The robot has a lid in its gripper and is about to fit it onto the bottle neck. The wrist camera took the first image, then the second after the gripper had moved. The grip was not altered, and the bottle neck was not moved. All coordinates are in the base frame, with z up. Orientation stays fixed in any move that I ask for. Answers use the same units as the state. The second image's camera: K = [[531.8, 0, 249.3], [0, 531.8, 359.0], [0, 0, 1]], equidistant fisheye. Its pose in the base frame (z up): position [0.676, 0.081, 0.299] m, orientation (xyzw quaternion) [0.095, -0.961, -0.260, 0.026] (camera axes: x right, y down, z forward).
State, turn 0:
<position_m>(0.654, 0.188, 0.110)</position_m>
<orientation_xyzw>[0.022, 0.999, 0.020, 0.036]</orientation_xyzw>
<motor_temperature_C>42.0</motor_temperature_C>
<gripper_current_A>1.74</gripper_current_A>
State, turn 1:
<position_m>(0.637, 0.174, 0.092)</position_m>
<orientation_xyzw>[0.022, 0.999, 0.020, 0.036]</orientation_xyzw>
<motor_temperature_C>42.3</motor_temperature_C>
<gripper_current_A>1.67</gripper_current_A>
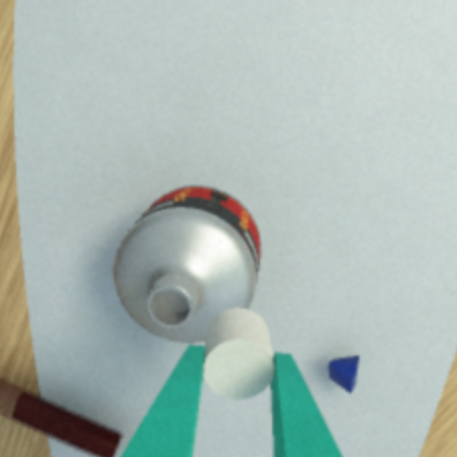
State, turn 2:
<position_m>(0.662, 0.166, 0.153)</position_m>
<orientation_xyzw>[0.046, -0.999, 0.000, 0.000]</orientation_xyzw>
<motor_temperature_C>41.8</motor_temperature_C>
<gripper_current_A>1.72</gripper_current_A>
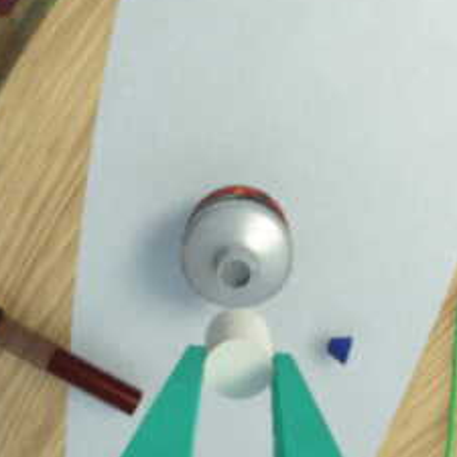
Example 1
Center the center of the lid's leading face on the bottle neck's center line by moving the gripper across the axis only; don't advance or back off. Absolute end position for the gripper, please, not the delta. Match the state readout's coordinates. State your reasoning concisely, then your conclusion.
Now at (0.662, 0.166, 0.153)
Move by (0.002, 0.005, 0.000)
x: 0.662 + 0.002 = 0.664
y: 0.166 + 0.005 = 0.171
z: 0.153 + 0.000 = 0.153
=> (0.664, 0.171, 0.153)

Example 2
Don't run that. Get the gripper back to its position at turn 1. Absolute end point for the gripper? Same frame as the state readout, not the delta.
(0.637, 0.174, 0.092)
